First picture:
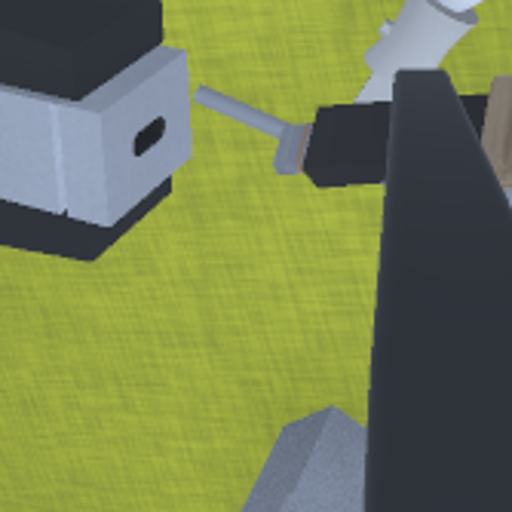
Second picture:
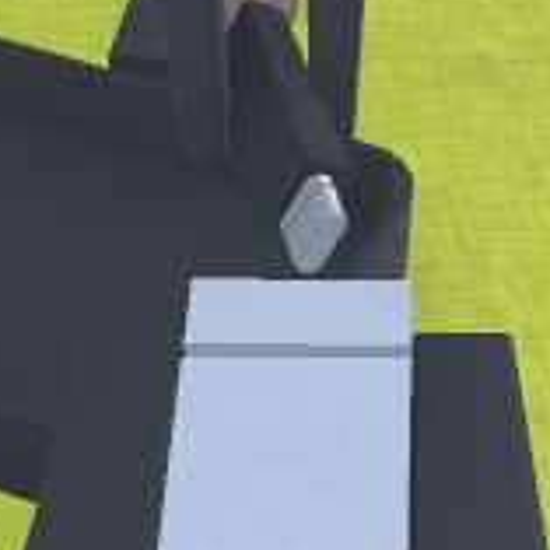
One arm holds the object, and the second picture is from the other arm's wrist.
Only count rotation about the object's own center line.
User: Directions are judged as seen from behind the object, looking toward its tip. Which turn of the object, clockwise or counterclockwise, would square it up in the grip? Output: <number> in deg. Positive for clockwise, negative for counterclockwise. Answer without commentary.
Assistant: +31
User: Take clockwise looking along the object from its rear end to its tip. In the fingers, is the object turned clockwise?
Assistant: No
